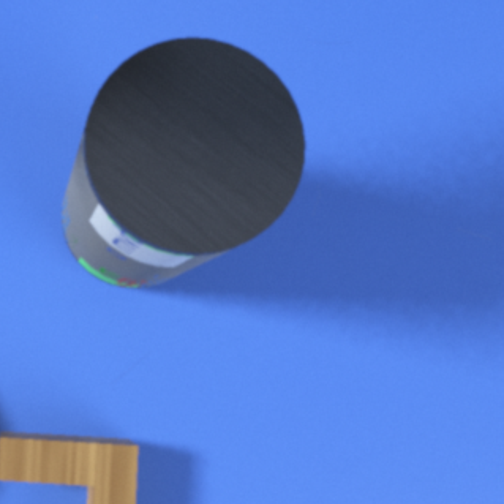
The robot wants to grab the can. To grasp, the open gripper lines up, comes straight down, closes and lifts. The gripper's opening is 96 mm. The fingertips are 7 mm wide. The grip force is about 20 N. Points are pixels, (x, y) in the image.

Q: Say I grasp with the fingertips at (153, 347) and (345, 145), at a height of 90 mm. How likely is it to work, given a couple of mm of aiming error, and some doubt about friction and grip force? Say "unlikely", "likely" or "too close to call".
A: unlikely
